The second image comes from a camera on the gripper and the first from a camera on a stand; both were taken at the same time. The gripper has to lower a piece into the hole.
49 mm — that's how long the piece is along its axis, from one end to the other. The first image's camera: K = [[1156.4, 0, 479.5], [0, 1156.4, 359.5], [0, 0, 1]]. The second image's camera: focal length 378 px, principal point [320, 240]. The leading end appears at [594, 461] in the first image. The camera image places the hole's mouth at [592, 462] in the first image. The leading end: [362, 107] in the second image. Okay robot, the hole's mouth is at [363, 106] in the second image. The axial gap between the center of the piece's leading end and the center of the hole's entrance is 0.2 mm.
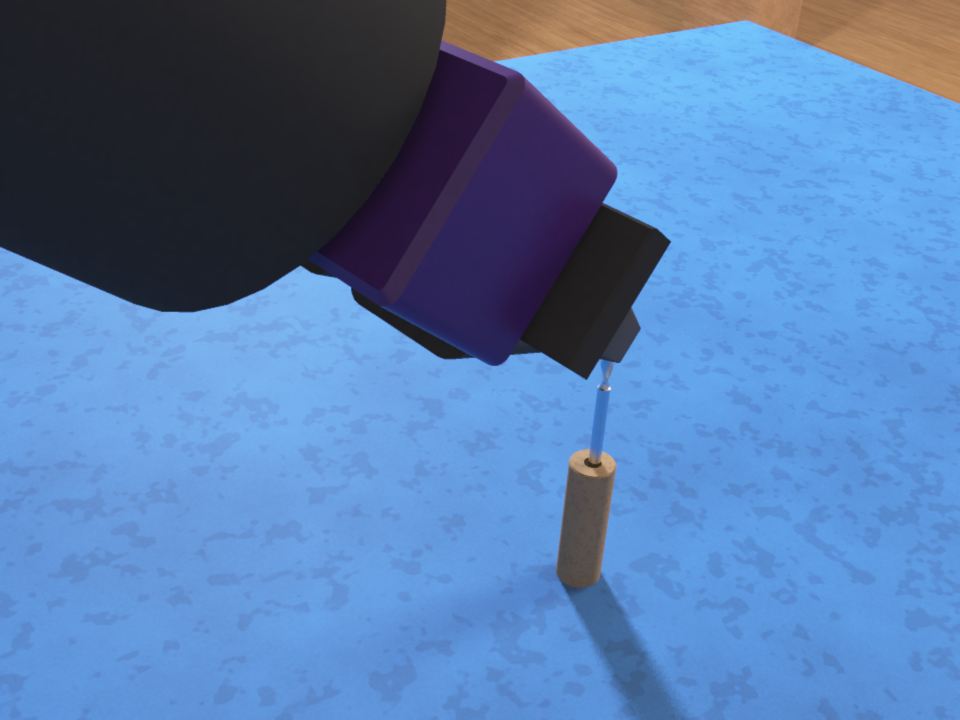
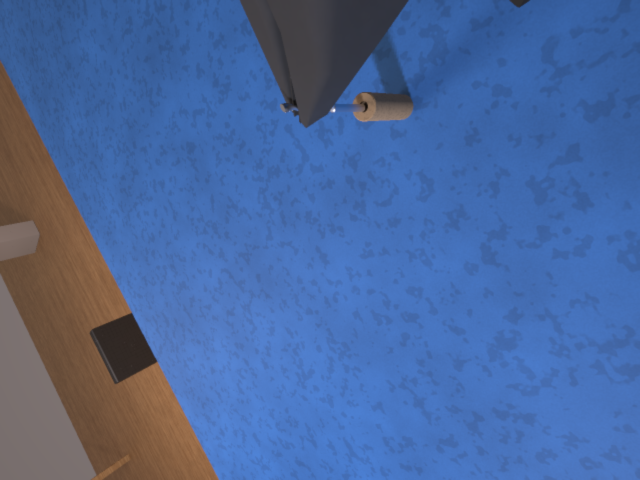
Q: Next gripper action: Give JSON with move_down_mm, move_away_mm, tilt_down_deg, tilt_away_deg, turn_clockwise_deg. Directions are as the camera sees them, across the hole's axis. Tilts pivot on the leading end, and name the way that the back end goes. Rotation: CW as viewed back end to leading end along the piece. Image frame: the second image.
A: {"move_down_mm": -0.5, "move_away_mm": -0.4, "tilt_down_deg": 0, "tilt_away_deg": 0, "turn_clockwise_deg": 0}
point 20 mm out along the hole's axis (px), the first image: [601, 395]
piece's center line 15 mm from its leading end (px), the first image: [601, 411]
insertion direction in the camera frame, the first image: [-0.05, 0.84, 0.54]
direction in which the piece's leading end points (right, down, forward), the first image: [-0.05, 0.84, 0.54]
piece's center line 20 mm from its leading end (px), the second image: [335, 107]
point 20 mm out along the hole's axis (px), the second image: [336, 106]
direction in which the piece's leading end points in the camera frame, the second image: [0.60, -0.26, 0.75]
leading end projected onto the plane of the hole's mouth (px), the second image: [362, 107]
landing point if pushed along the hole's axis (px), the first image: [594, 461]
